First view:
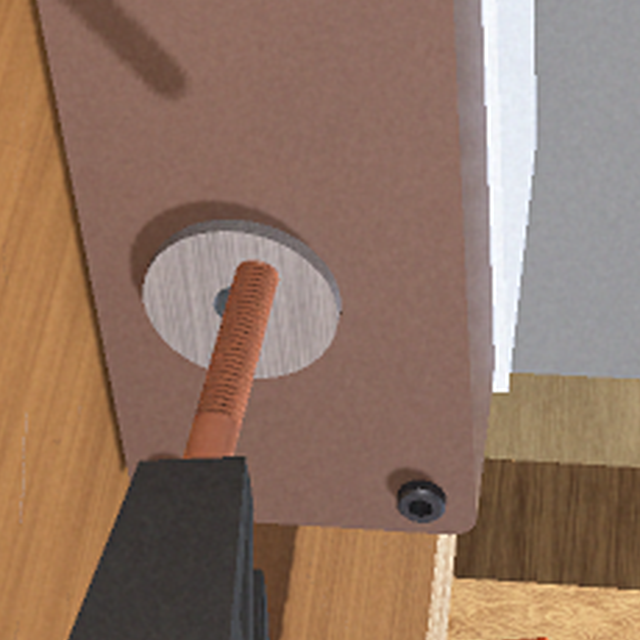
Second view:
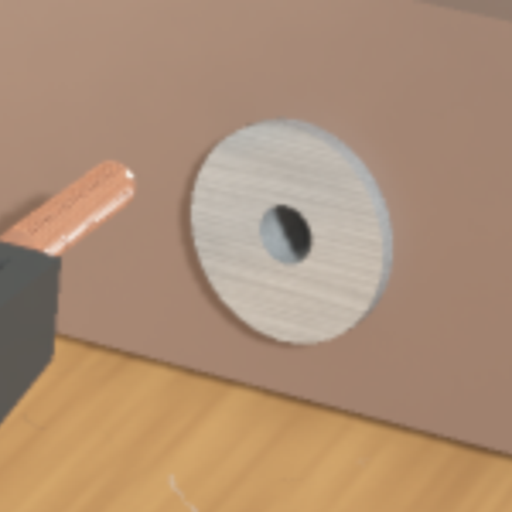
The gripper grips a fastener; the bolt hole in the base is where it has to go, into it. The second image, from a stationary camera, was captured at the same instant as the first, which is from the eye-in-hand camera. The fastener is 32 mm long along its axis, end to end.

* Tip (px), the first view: (257, 273)
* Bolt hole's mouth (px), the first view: (240, 306)
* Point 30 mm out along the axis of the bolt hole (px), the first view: (170, 555)
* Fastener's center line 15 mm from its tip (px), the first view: (220, 411)
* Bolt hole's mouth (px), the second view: (285, 234)
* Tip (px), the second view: (115, 183)
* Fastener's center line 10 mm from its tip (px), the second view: (58, 224)
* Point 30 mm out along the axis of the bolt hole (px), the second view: (83, 346)
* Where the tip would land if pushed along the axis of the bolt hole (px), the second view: (169, 156)
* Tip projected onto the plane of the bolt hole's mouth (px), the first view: (274, 213)
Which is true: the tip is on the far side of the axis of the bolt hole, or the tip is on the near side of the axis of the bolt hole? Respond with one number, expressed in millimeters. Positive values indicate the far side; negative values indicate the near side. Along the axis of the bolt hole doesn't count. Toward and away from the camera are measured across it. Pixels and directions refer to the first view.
-12.4
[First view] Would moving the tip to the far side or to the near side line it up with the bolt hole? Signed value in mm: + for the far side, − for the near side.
12.4
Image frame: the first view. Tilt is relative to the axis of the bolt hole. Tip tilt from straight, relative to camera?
7.0° toward the camera.
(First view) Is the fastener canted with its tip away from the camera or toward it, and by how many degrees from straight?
Tip toward the camera, 7.0°
